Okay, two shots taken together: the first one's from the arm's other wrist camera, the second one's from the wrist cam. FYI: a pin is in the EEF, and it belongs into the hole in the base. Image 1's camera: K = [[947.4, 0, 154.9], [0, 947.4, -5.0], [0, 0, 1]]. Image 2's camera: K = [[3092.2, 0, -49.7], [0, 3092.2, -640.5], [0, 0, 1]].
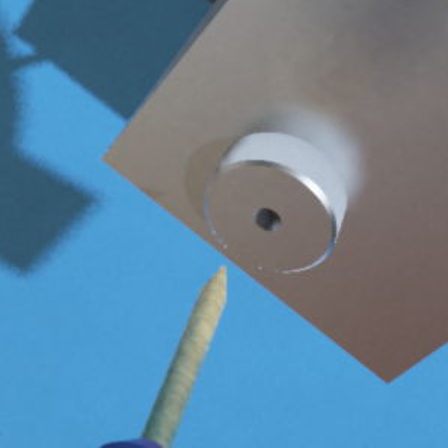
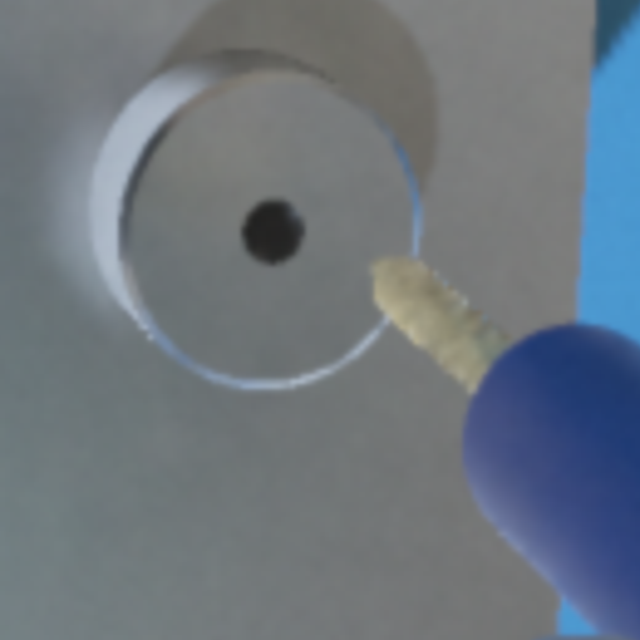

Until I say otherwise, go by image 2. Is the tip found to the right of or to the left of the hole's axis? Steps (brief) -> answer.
Tip at (376, 264), hole at (273, 231)
Gap along the axis ≈ 7.9 mm
Pushed straight in, it lands at (313, 216)
Its miss has a component of 40.4 px right
Scale that way ≈ 22.9 px/mm
Offset = 40.4 / 22.9 = 1.8 mm
Answer: Right

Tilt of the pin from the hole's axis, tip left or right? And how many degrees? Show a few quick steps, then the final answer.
Tip at (376, 264)
20 mm back along its center line: (553, 421)
If it were straight, that would be at (578, 418)
The difference has a component of 25.2 px left
At about 28.49 px/mm, that's 25.2 / 28.49 = 0.9 mm
Its back end leans asin(0.9 / 20) = 3° that way, so its tip points right
Answer: Right, 3 degrees

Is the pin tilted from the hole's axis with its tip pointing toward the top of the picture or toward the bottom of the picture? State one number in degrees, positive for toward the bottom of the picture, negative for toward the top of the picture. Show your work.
Tip at (376, 264)
20 mm back along its center line: (553, 421)
If it were straight, that would be at (578, 418)
The difference has a component of 1.9 px toward the bottom of the picture
At about 30.55 px/mm, that's 1.9 / 30.55 = 0.1 mm
Its back end leans asin(0.1 / 20) = 0° that way
Answer: 0

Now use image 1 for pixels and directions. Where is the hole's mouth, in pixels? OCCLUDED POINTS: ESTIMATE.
(267, 219)

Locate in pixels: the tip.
(224, 266)

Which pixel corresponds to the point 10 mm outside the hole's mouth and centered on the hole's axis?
(236, 290)

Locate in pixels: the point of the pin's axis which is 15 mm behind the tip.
(171, 401)

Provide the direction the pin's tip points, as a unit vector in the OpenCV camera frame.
[0.33, -0.45, 0.83]

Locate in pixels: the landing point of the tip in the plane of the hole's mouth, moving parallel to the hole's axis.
(249, 212)

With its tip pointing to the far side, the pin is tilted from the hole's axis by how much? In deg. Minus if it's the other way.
0
